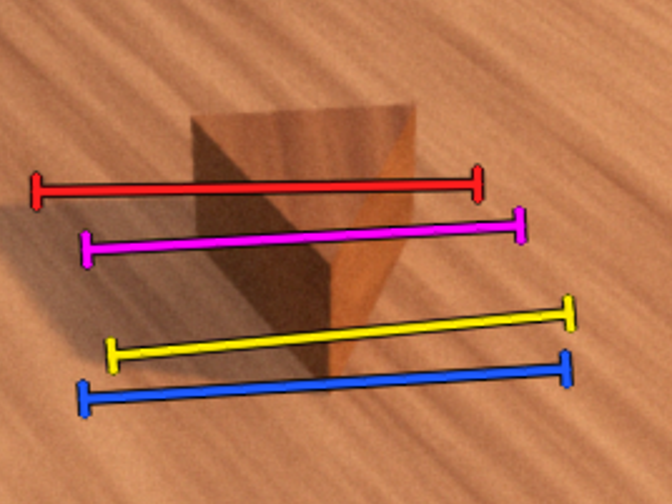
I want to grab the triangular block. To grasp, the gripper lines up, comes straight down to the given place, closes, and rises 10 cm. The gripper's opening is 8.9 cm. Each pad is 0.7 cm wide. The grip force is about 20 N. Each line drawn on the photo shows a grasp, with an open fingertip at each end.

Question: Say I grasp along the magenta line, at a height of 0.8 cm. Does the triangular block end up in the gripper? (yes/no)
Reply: yes
